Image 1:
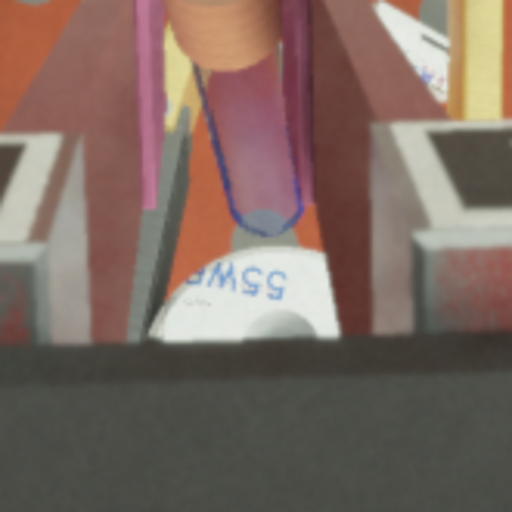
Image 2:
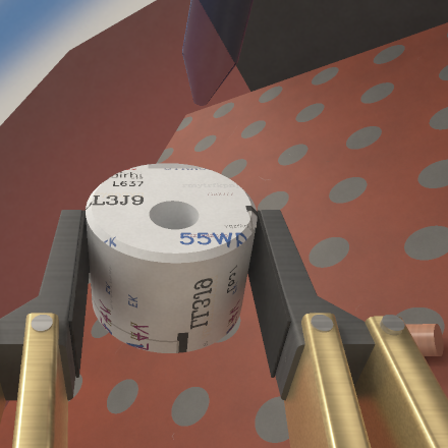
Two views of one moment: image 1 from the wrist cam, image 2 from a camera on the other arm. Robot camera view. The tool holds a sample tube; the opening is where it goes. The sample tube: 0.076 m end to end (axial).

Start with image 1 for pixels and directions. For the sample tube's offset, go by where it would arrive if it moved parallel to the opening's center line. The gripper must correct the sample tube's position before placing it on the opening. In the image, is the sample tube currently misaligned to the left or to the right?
To the left
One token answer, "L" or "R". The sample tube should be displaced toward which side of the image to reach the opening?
R
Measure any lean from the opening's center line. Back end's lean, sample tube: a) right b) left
b
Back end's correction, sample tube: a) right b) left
a
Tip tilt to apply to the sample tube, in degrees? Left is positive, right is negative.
+6°
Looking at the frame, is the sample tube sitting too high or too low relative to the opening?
Too high
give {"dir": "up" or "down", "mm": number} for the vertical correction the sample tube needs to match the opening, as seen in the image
{"dir": "down", "mm": 9.6}
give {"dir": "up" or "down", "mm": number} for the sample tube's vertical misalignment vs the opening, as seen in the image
{"dir": "up", "mm": 9.6}
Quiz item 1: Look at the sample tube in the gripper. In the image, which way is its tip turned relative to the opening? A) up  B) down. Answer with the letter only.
B
